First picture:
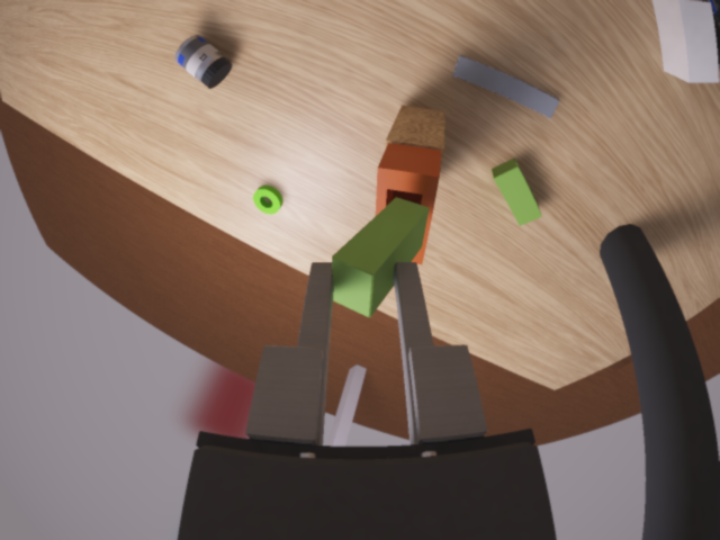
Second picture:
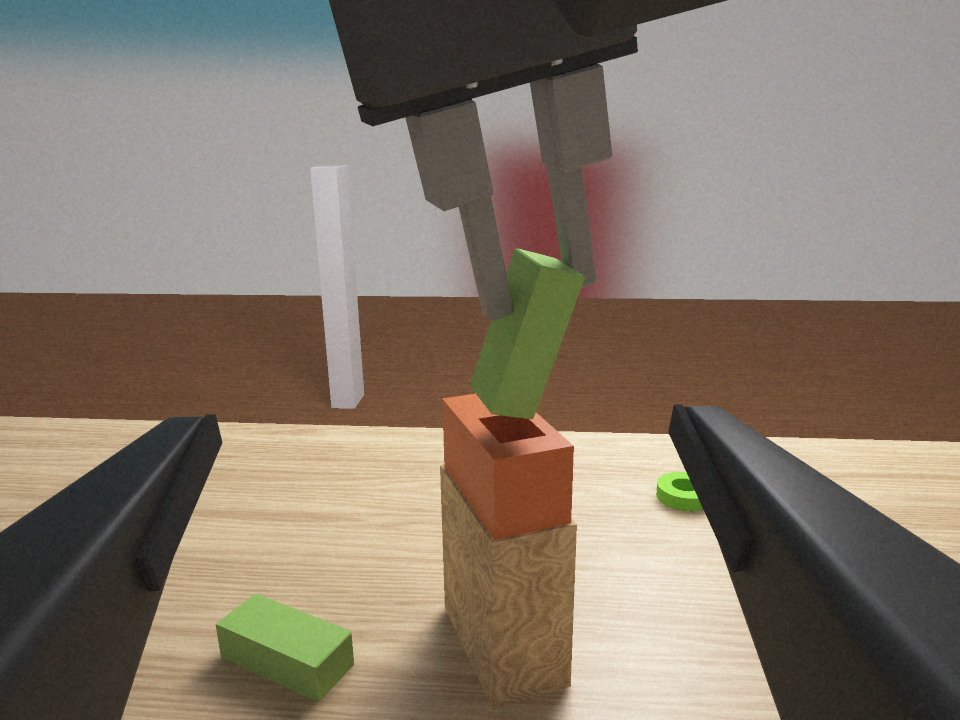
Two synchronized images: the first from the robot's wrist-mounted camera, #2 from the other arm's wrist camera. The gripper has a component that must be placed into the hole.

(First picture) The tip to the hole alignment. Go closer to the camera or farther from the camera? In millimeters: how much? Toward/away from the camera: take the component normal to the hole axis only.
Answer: Farther, 2.7 mm
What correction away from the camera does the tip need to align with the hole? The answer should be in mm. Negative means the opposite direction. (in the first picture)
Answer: 2.7
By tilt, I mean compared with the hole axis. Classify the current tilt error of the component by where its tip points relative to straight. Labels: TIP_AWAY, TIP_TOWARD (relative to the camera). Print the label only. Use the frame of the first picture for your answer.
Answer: TIP_AWAY
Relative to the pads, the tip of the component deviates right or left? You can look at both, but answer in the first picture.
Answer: Right
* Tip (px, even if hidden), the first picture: (410, 222)
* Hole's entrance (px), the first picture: (402, 210)
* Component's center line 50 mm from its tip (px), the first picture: (371, 266)
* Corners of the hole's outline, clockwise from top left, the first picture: (386, 188), (422, 194), (416, 230), (384, 225)
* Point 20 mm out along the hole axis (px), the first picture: (398, 229)
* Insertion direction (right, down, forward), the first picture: [0.24, -0.70, 0.67]
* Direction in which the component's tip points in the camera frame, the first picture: [0.51, -0.54, 0.67]
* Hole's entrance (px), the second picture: (511, 426)
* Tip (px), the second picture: (500, 403)
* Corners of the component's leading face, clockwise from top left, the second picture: (471, 387), (508, 393), (530, 419), (491, 414)
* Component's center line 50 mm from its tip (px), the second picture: (535, 302)
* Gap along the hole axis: 13.9 mm
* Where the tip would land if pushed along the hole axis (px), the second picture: (500, 430)
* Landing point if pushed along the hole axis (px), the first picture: (412, 209)
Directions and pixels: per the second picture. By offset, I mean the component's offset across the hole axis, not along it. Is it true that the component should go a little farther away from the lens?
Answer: Yes
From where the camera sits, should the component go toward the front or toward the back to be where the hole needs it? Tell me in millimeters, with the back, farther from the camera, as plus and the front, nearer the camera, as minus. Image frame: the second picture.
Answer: +4.5 mm
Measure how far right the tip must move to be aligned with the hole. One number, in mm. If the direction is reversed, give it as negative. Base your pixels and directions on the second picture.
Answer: 5.1
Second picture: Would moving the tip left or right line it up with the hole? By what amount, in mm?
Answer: Right, 5.1 mm
